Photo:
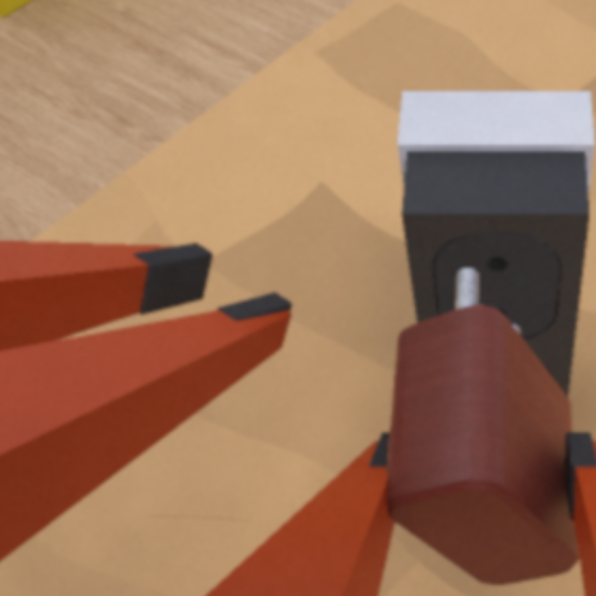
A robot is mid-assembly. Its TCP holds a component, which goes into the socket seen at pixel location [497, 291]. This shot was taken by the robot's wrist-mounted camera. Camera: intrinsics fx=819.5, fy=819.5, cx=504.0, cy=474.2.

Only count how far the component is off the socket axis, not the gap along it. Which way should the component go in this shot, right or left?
It should go right.
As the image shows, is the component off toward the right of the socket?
No
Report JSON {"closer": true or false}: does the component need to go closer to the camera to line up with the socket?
{"closer": false}
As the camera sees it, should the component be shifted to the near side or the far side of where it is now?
the far side
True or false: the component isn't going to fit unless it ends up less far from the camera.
False
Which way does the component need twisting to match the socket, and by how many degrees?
Clockwise, 26.7°
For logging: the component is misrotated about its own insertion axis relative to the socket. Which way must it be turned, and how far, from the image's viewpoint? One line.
clockwise 26.7 degrees
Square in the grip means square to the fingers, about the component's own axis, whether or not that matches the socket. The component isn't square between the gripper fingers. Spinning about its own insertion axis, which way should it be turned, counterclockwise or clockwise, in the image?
clockwise
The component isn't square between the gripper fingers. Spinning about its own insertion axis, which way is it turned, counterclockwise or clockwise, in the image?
counterclockwise
